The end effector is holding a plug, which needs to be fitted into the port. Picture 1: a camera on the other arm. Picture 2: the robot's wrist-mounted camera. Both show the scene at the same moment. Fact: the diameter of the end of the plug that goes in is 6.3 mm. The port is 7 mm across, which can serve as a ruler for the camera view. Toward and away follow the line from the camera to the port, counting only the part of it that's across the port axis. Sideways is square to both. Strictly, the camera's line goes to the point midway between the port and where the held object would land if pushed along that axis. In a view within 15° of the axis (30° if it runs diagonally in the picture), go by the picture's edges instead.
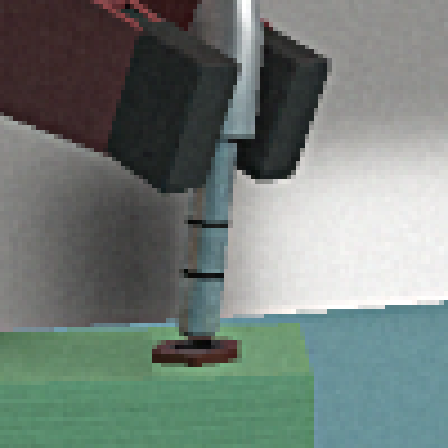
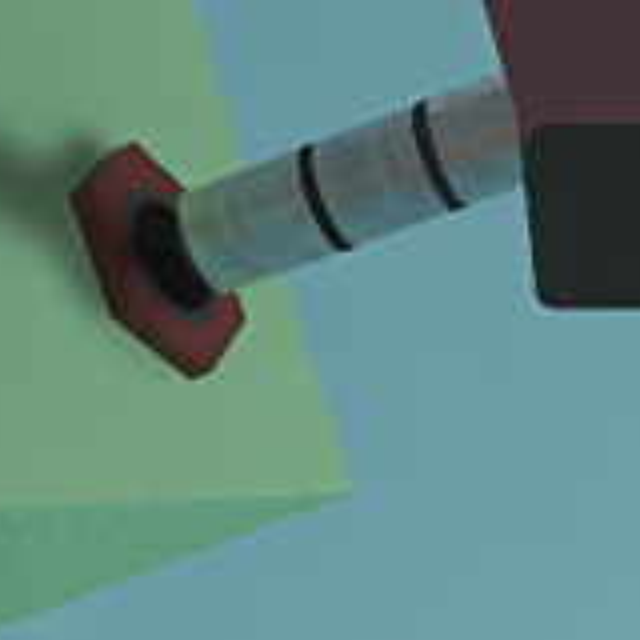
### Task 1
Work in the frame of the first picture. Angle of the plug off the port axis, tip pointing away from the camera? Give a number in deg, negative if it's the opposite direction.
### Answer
1

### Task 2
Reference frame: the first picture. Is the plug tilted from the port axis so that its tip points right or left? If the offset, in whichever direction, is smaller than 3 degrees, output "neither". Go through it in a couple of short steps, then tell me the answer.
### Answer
Tip at (196, 335)
30 mm back along its center line: (216, 133)
If it were straight, that would be at (188, 132)
The difference has a component of 28.2 px right
At about 6.88 px/mm, that's 28.2 / 6.88 = 4.1 mm
Its rear end leans asin(4.1 / 30) = 8° that way, so its tip points left
Answer: Left
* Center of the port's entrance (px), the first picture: (196, 346)
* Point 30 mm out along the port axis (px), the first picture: (188, 143)
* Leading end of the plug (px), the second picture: (193, 247)
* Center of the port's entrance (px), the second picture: (172, 256)
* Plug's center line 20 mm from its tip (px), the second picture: (488, 138)
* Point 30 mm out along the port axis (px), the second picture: (595, 66)
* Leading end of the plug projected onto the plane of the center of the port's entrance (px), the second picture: (173, 256)
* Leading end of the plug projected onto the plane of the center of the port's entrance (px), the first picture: (196, 346)
